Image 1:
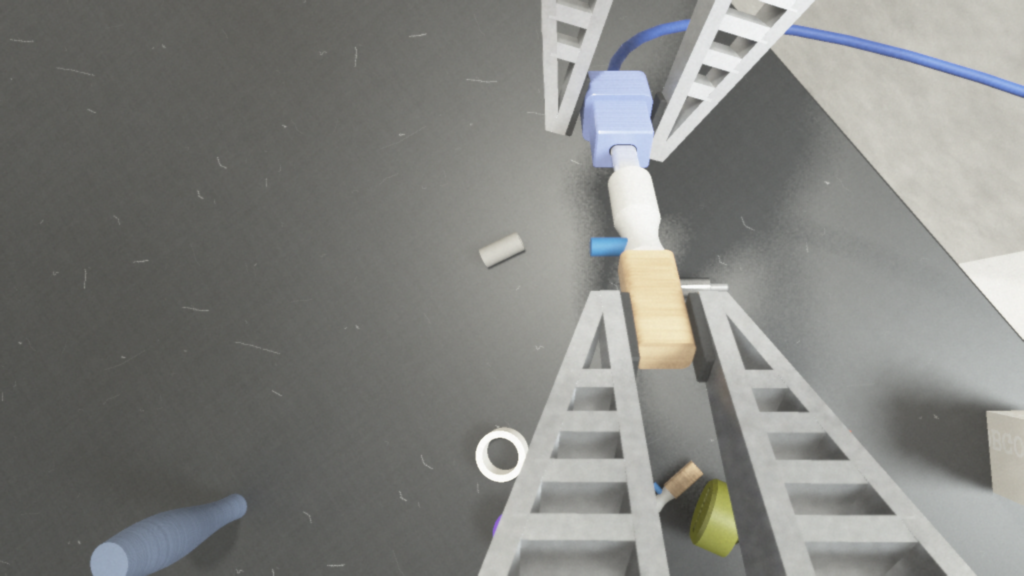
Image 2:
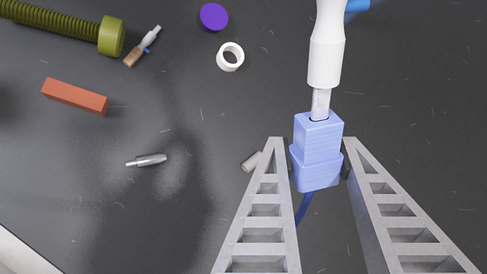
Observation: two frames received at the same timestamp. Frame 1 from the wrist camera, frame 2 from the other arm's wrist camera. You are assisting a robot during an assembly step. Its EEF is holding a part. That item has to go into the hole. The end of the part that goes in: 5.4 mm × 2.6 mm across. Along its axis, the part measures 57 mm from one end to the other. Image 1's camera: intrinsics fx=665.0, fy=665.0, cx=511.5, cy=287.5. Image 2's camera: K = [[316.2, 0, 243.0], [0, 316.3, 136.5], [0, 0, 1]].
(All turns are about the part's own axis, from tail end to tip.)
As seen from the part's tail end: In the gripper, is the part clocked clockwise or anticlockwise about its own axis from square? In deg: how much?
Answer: 0°

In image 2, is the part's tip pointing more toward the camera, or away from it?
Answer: away
